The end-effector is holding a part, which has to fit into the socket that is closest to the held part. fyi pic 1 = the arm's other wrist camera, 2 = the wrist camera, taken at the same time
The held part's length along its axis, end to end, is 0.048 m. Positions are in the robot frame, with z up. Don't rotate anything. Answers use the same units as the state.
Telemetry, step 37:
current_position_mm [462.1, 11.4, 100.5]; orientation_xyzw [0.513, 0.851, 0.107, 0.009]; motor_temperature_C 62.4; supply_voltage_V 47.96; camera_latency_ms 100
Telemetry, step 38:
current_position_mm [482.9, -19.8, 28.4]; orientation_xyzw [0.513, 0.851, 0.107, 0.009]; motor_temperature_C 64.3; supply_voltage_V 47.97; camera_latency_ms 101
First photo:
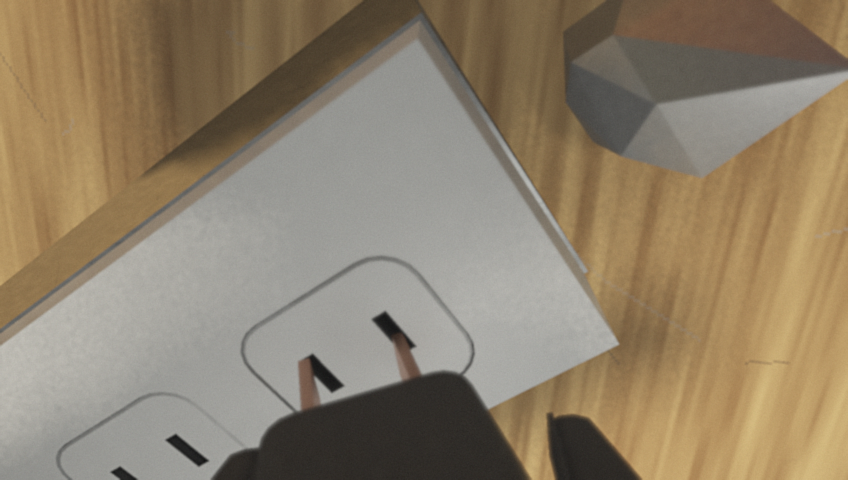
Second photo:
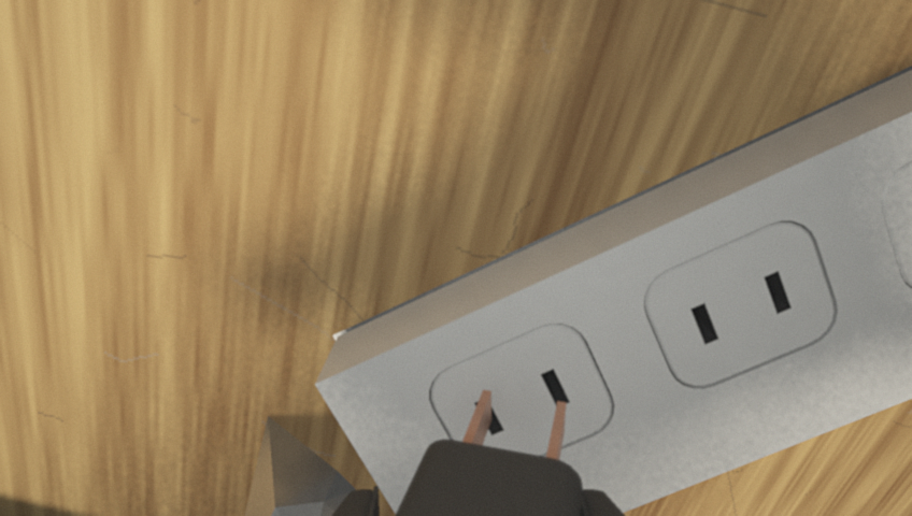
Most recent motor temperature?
64.3 C
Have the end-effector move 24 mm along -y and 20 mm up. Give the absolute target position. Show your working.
Now at [482.9, -19.8, 28.4]
Move by [0.0, -24.0, 20.0]
x: 482.9 + 0.0 = 482.9
y: -19.8 - 24.0 = -43.8
z: 28.4 + 20.0 = 48.4
Answer: [482.9, -43.8, 48.4]
